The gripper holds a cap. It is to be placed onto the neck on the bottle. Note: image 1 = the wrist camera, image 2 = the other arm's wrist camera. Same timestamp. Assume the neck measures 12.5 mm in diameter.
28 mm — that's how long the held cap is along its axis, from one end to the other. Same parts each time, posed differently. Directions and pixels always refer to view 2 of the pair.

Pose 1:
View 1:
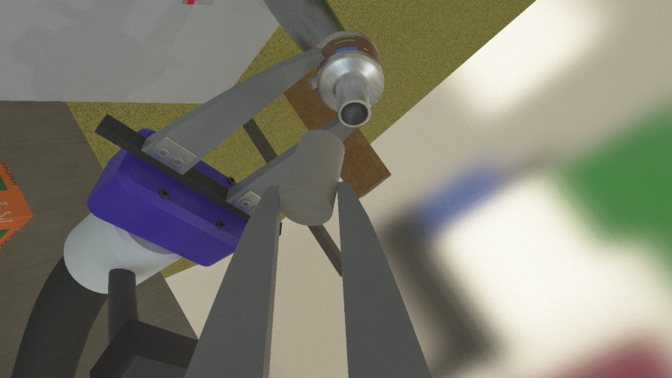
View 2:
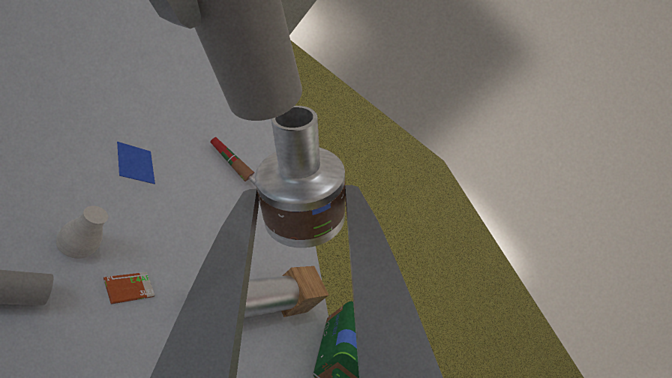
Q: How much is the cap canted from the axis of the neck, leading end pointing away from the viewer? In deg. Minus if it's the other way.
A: 7
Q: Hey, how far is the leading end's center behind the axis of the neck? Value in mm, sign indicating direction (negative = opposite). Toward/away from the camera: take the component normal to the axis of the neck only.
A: -12
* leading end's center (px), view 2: (265, 96)
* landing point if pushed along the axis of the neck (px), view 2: (273, 145)

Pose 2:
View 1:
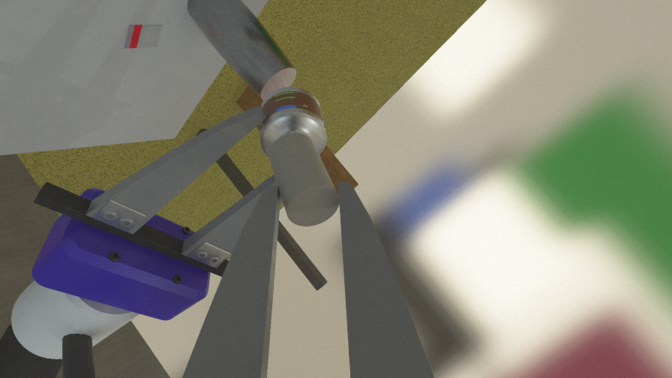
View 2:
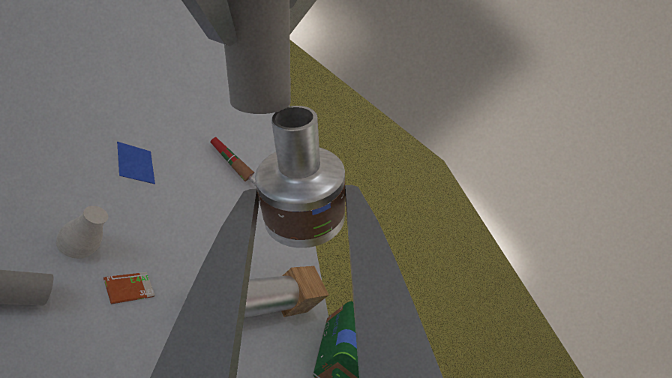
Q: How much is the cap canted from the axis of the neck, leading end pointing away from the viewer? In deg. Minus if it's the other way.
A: -7
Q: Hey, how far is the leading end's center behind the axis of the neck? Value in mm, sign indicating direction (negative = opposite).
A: 7
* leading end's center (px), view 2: (260, 102)
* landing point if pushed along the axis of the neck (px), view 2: (261, 106)

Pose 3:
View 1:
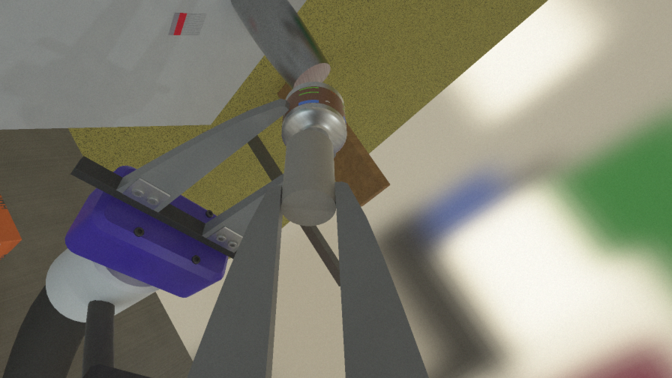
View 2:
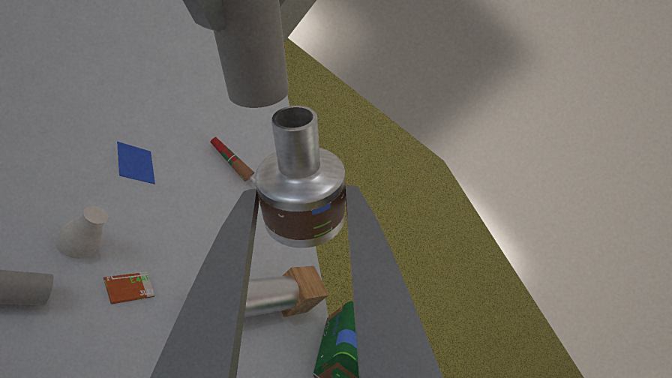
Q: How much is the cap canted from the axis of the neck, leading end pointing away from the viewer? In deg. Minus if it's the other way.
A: 0
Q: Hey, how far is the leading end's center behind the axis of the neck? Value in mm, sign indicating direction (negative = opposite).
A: 8
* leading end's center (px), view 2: (259, 92)
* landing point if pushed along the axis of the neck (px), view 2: (261, 105)

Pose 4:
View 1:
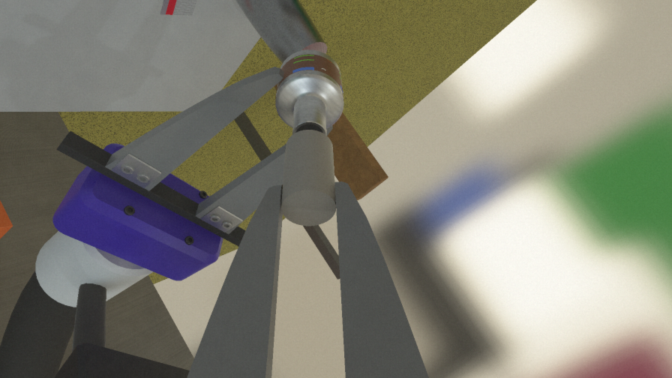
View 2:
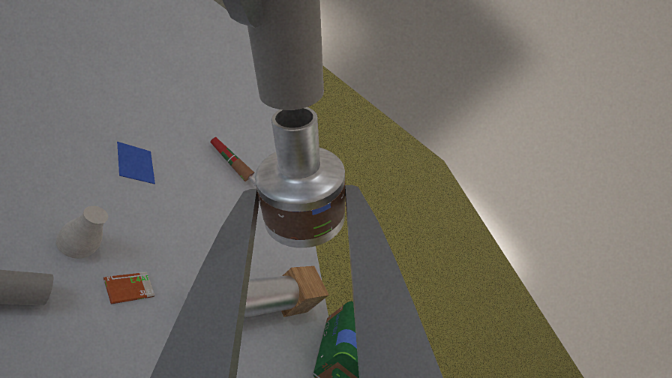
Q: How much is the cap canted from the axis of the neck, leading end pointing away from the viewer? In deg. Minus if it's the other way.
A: 0
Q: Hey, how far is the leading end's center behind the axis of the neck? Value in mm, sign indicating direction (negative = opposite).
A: 0
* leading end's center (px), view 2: (291, 93)
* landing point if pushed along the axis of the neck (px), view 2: (294, 117)
